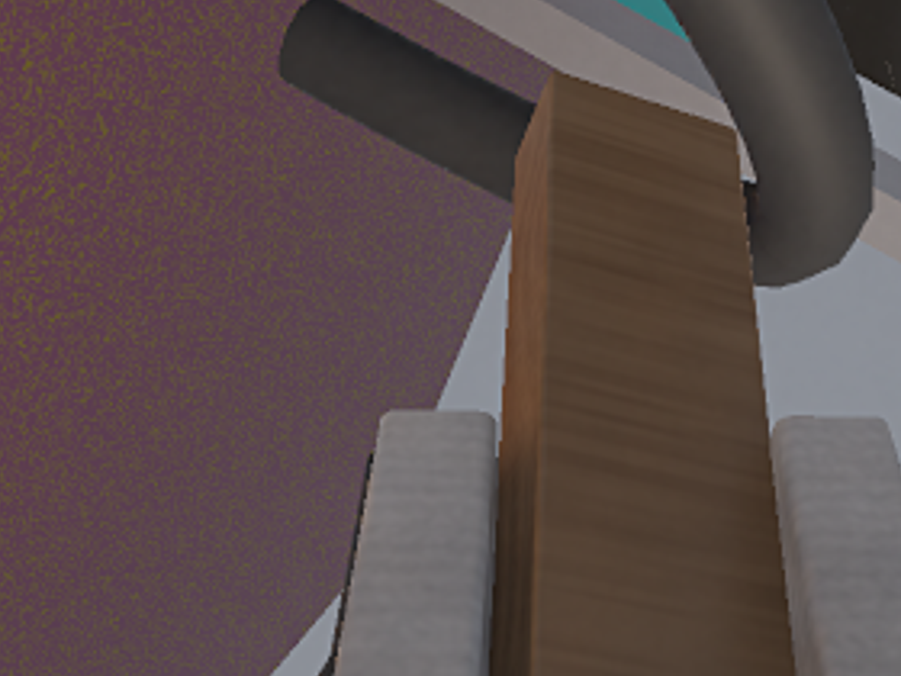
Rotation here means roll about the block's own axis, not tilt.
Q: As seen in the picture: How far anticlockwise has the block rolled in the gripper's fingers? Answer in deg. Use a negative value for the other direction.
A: -19
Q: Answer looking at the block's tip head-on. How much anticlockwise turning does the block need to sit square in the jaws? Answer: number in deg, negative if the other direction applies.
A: -19
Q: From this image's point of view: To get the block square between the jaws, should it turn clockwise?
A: No
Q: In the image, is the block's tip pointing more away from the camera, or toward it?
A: Away
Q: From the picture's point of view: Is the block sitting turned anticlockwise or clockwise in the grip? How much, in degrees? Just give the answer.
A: Clockwise, 19°
